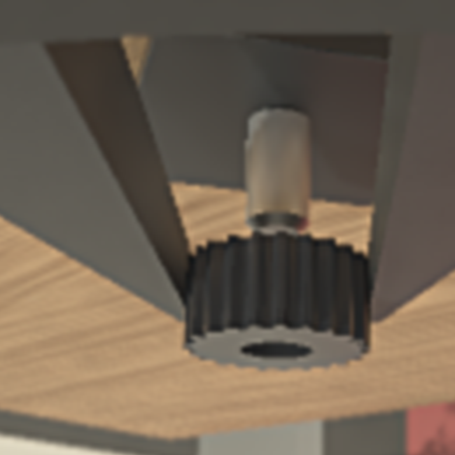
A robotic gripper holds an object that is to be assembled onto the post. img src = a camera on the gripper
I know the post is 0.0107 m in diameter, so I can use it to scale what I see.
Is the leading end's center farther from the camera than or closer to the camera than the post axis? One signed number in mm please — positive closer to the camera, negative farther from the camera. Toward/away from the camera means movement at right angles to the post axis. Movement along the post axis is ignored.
0

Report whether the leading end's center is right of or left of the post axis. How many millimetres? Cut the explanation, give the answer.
0 mm

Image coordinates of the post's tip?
(277, 233)

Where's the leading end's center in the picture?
(278, 263)

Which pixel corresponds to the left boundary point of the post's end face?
(256, 233)

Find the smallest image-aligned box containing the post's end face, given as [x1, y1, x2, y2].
[256, 226, 299, 241]

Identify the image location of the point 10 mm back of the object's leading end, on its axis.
(277, 322)

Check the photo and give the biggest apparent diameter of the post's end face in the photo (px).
43 px

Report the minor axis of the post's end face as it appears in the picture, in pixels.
15 px

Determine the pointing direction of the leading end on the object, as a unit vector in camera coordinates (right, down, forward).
[0.05, -0.97, 0.25]

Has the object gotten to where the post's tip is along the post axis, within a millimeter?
no

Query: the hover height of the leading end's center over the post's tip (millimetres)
5 mm

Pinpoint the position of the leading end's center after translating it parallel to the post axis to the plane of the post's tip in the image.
(278, 233)

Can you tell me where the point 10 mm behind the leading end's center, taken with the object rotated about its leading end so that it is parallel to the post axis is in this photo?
(276, 322)

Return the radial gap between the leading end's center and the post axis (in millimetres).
0 mm
